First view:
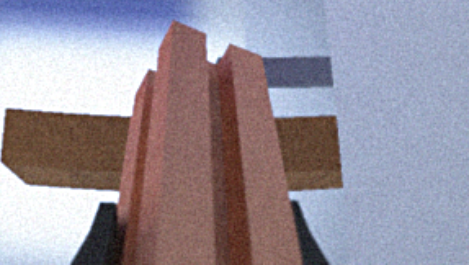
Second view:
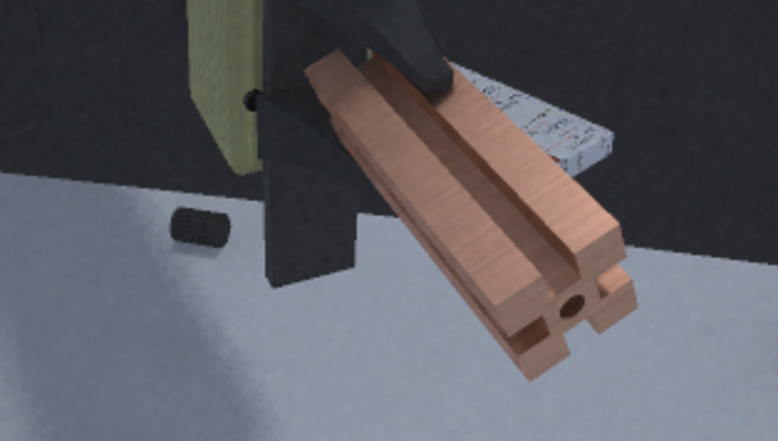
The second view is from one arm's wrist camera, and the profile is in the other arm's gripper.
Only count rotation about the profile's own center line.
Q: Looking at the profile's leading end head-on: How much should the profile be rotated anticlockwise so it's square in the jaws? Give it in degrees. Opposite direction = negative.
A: -26
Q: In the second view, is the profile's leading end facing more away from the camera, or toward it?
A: toward
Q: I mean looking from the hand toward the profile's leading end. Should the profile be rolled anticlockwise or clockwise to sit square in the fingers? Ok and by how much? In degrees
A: anticlockwise, 26°
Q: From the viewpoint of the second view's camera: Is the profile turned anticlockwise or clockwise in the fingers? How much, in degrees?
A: anticlockwise, 26°
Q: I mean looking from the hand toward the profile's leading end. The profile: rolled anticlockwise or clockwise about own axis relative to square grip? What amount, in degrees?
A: clockwise, 26°
